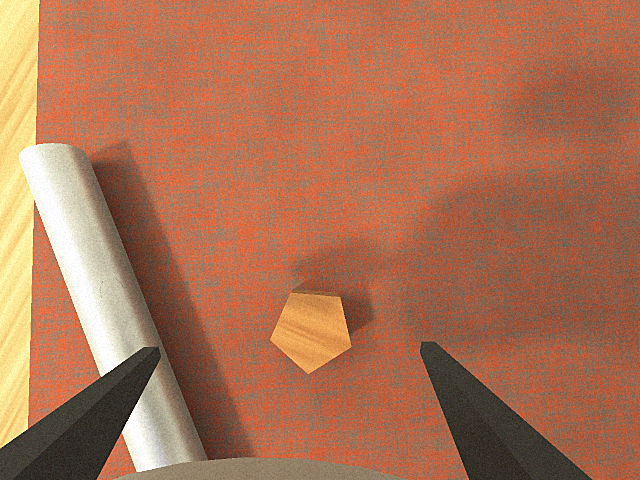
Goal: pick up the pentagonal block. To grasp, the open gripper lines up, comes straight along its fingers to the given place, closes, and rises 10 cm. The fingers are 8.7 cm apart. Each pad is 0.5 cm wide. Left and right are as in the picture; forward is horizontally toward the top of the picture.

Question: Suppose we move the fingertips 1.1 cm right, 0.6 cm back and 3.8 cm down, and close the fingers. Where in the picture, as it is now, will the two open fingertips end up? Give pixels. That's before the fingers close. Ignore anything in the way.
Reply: [228, 335] and [410, 332]

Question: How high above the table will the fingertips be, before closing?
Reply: 1.1 cm

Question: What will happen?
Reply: It's held firmly, and lifts cleanly.

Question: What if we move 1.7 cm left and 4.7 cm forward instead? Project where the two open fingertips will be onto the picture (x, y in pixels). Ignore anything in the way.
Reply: [116, 210] and [368, 209]

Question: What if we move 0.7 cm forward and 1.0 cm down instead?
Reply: [175, 323] and [409, 319]
